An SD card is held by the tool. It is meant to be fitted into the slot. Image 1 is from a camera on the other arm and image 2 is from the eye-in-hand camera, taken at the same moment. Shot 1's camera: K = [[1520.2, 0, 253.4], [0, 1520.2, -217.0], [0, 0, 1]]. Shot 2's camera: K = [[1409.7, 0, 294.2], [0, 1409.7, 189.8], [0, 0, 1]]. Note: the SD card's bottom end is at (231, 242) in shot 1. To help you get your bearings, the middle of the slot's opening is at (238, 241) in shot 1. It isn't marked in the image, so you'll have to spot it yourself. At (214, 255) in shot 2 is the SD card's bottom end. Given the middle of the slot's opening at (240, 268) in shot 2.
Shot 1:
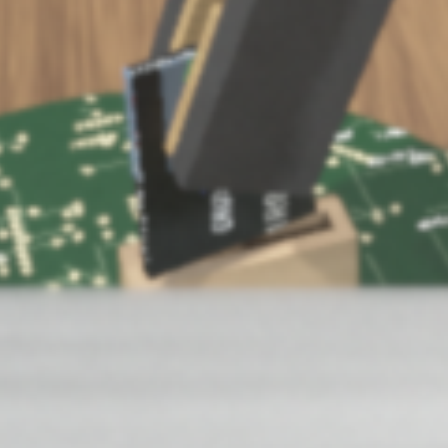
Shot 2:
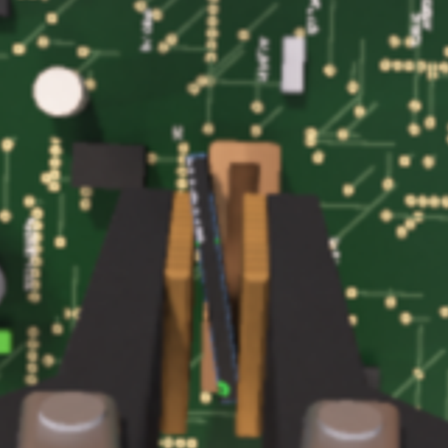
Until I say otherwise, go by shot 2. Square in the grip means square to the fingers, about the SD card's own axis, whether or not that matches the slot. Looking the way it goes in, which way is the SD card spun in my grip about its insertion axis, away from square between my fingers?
Counterclockwise
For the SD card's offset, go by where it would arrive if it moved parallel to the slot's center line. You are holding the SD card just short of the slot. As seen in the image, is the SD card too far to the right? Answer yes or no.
No
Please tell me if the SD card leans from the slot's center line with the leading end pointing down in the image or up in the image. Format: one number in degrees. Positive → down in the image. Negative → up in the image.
+1
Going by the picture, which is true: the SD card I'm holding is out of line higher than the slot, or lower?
higher
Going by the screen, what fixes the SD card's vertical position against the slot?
Bring it lower
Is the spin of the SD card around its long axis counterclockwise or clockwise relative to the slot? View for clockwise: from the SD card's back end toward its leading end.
counterclockwise
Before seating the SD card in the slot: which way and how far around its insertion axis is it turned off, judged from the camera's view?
counterclockwise 10°
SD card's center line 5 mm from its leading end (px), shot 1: (229, 212)
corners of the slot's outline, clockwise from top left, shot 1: (139, 254), (325, 209), (335, 229), (146, 275)
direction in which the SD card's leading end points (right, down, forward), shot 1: [0.04, 0.89, 0.45]
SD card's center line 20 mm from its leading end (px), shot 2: (213, 269)
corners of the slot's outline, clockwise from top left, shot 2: (229, 162), (260, 163), (251, 374), (220, 373)
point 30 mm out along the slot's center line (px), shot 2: (240, 298)
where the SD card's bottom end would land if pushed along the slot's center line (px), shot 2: (215, 252)
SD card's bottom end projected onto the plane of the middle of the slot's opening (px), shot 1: (231, 261)
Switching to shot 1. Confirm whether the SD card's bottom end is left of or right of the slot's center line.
left
